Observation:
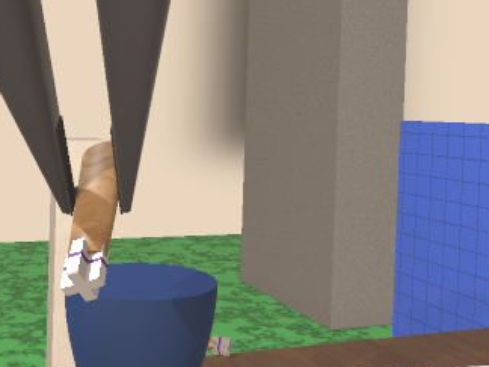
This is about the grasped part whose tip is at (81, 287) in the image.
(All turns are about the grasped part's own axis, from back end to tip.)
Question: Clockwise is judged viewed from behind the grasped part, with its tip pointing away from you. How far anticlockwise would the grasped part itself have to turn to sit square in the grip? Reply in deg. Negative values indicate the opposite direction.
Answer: 20
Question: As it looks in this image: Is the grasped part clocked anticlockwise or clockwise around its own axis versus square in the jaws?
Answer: Anticlockwise
